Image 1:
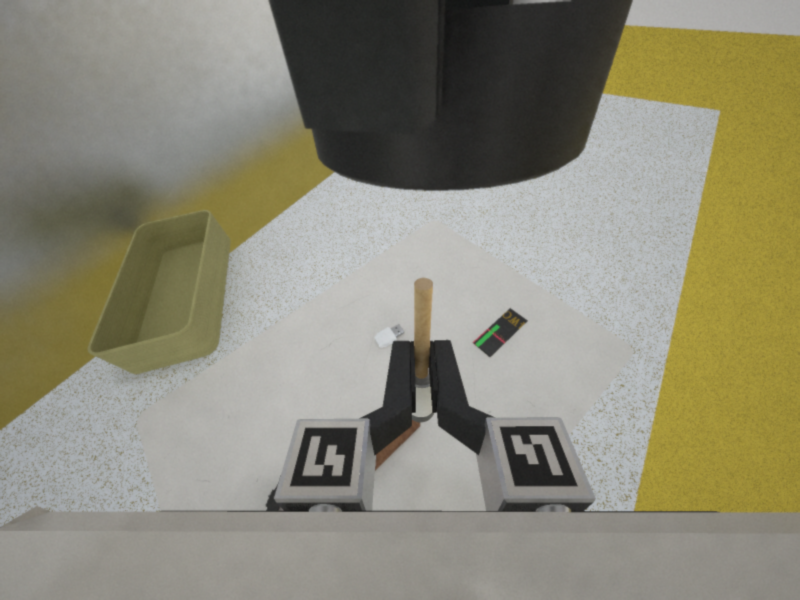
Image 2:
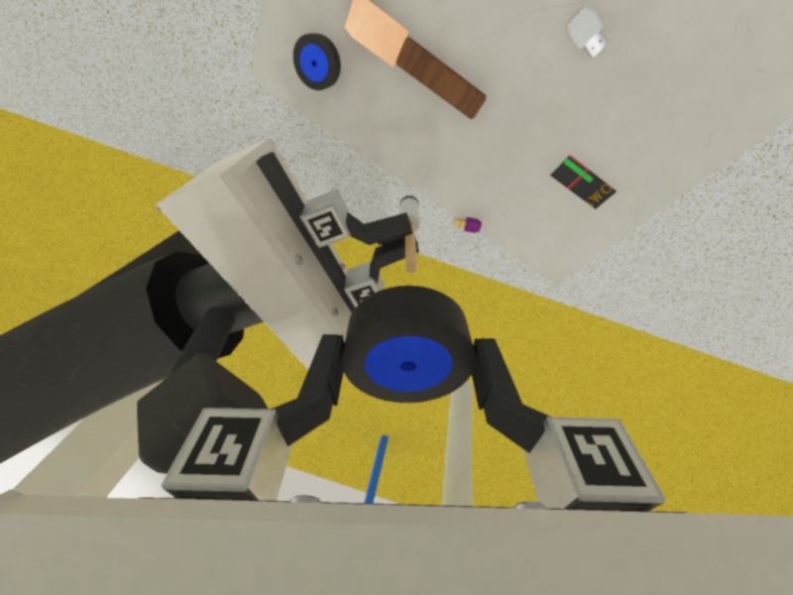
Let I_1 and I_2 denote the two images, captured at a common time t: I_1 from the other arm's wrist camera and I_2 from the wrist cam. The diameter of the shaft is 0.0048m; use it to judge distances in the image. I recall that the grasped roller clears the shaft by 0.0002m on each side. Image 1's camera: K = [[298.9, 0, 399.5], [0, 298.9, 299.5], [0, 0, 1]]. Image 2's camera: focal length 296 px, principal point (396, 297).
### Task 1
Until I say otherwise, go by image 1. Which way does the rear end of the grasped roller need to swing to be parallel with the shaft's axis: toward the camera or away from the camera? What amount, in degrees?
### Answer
toward, 1.3°
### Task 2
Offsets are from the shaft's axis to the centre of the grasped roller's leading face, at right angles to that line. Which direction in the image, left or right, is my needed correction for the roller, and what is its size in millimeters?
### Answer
Left, 2.8 mm
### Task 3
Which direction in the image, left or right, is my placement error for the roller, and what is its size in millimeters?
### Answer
Right, 2.8 mm
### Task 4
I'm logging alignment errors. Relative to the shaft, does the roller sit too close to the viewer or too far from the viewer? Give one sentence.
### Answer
It sits too close to the viewer.
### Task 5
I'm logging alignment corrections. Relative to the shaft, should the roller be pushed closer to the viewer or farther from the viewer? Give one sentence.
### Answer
It should be pushed farther from the viewer.
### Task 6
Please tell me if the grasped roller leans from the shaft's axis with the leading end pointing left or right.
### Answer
right
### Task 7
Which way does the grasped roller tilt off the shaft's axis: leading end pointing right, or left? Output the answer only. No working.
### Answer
right
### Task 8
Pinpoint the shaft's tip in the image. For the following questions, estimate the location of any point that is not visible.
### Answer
(423, 283)
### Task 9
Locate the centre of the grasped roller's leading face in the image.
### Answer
(443, 142)
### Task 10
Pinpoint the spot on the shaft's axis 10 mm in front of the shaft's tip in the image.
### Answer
(424, 249)
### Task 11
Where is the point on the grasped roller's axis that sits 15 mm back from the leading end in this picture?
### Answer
(448, 18)
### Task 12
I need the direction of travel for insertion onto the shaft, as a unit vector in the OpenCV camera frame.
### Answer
[0.03, 0.73, 0.69]
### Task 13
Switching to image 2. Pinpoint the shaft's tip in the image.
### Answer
(411, 268)
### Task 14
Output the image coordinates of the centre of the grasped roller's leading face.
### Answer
(407, 331)
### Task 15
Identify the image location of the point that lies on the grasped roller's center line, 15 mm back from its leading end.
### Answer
(408, 365)
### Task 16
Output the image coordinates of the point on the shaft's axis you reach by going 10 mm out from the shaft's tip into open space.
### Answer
(411, 283)
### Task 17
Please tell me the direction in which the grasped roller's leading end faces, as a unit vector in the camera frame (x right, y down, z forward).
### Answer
[0.00, -0.63, 0.78]
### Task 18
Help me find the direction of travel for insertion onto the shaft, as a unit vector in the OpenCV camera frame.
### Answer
[0.02, -0.66, 0.76]
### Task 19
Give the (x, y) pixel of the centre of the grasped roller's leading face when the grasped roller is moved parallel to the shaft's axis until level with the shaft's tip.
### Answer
(406, 274)
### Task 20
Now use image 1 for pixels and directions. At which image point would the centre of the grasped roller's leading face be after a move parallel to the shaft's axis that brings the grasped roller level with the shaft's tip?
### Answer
(434, 291)
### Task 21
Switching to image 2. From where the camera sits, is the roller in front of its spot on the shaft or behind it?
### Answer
behind
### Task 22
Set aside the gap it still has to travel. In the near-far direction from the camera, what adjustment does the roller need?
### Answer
Move it nearer the camera.
